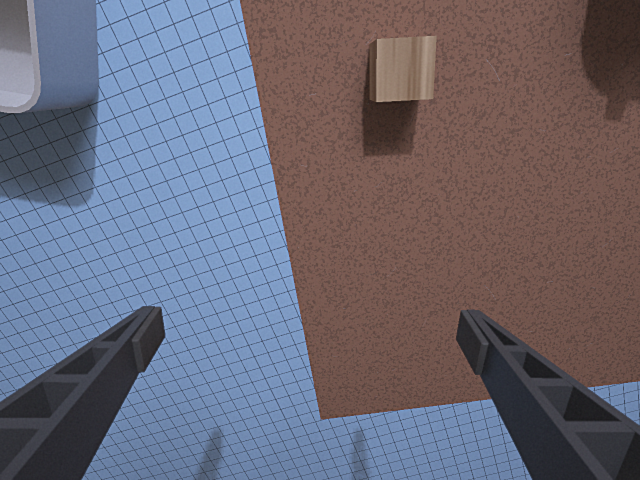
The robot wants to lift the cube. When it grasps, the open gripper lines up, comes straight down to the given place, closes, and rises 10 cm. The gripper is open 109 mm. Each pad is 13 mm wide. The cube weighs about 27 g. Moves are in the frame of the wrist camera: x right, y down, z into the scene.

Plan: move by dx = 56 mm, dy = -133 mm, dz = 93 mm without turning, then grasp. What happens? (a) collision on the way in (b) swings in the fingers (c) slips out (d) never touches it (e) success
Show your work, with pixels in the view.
Open fingertips: (318, 68) and (496, 72)
Their height above the table: 38 mm
Way in: clear.
Between the pads: nothing. They close 2 mm short of it.
Answer: d
